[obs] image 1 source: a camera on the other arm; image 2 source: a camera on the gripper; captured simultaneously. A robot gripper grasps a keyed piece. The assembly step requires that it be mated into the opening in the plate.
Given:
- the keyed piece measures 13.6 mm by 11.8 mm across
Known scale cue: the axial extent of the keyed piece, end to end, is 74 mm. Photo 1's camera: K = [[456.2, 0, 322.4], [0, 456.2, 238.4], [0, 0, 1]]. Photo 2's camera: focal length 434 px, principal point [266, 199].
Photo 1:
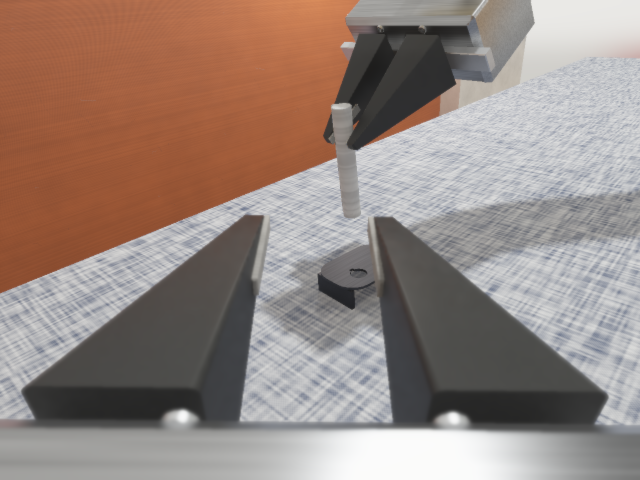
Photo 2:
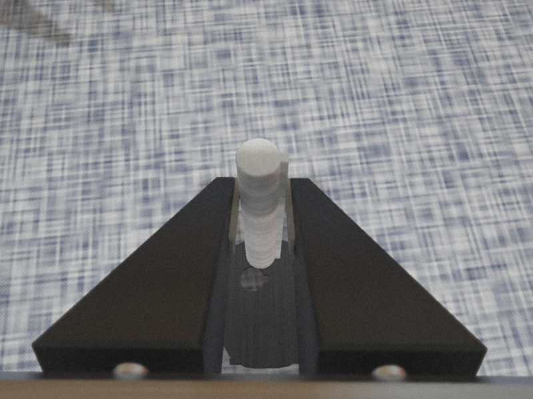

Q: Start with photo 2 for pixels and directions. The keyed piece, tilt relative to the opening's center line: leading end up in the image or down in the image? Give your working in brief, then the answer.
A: Leading end at [260, 254]
50 mm back along its center line: [259, 198]
If it were straight, that would be at [260, 213]
The difference has a component of 15.0 px up in the image
At about 3.1 px/mm, that's 15.0 / 3.1 = 4.8 mm
Its top leans asin(4.8 / 50) = 6° that way, so its leading end points down in the image
Answer: down
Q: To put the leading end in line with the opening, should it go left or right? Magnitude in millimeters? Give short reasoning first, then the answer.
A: Leading end at [260, 254], opening at [252, 278]
Gap along the axis ≈ 45.1 mm
Pushed straight in, it lands at [260, 277]
Its miss has a component of 8.4 px right
Scale that way ≈ 1.99 px/mm
Offset = 8.4 / 1.99 = 4.2 mm
Answer: left, 4.2 mm
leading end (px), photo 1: [352, 214]
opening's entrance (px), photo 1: [358, 273]
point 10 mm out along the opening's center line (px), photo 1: [358, 261]
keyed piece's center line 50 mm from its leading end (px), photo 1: [345, 144]
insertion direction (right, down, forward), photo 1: [0.06, 0.88, 0.47]
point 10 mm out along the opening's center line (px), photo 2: [251, 274]
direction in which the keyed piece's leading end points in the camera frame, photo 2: [0.00, 0.46, 0.89]
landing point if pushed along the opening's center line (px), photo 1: [353, 271]
